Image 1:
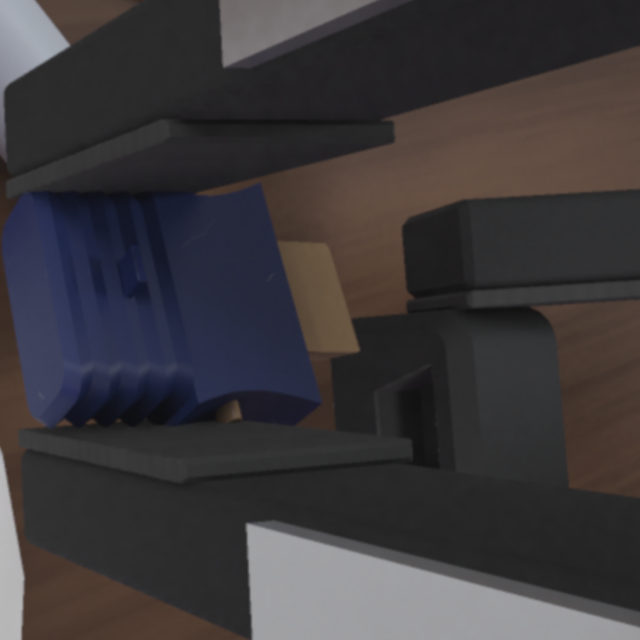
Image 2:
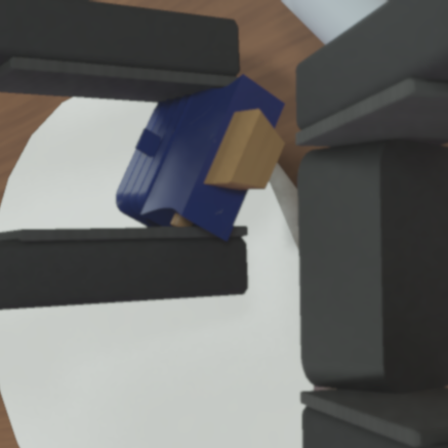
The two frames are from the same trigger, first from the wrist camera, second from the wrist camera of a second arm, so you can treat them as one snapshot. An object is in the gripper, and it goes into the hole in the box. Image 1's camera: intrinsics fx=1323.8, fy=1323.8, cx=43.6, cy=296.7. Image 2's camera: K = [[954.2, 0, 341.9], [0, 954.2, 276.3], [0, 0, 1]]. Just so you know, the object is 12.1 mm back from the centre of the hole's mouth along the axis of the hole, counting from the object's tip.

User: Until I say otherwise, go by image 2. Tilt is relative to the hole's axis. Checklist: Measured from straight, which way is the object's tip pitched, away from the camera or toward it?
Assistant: The tip is pitched 11.7° toward the camera.
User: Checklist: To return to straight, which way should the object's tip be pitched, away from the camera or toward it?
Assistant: The tip should be pitched 11.7° away from the camera.
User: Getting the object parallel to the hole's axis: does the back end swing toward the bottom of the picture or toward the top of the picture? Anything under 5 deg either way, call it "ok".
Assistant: ok
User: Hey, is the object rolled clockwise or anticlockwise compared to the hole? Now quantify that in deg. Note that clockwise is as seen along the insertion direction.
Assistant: 24.6 deg anticlockwise
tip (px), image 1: [328, 311]
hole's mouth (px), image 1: [406, 434]
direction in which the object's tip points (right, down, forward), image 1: [0.93, 0.03, 0.38]
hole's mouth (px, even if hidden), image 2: [327, 243]
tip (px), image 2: [260, 155]
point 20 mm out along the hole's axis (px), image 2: [234, 248]
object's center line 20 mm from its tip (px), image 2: [195, 160]
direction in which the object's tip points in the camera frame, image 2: [0.63, 0.06, -0.78]
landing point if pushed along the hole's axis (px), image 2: [319, 148]
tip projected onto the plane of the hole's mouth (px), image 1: [406, 307]
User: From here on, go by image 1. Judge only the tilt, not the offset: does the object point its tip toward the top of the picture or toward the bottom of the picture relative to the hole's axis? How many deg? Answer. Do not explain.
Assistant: 4.7 deg down
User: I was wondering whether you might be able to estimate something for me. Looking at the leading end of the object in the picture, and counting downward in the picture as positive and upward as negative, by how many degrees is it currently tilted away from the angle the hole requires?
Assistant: +4.7°
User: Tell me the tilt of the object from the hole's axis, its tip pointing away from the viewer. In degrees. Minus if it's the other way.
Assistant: -11.1
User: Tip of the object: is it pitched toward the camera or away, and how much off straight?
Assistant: Toward, 11.1°
